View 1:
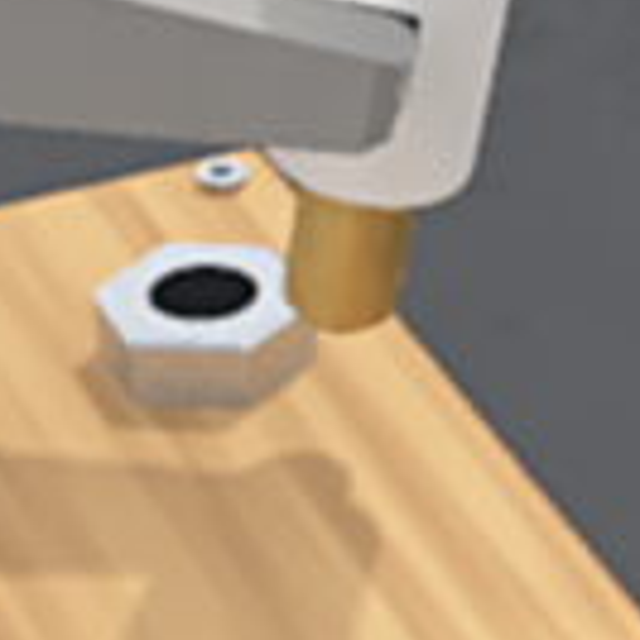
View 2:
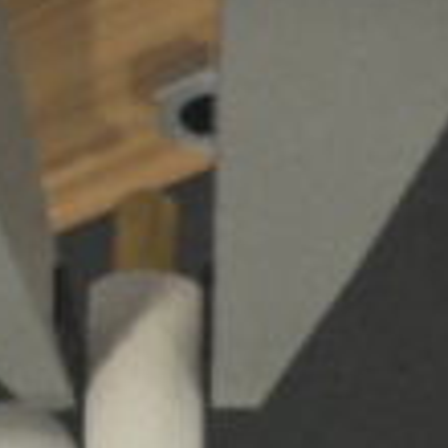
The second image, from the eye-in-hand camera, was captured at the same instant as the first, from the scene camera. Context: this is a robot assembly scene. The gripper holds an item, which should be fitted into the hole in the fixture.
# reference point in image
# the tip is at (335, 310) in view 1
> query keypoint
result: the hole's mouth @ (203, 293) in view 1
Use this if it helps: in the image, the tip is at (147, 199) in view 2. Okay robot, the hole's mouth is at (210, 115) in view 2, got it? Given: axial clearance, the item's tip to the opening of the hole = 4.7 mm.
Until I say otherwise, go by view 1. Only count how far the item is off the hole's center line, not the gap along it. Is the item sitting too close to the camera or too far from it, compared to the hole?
Too close

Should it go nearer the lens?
No
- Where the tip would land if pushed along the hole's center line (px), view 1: (337, 365)
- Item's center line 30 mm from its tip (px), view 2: (143, 408)
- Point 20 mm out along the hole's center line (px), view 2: (213, 236)
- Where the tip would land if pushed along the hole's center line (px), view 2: (147, 173)
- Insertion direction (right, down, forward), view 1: [0.04, 0.81, 0.58]
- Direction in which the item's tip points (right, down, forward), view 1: [-0.15, 0.77, 0.61]

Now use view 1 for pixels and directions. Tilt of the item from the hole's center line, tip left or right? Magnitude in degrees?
Left, 11 deg

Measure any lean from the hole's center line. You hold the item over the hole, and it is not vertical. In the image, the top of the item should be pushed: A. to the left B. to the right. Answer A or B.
A

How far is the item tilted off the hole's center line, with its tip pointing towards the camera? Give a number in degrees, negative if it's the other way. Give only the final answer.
-3
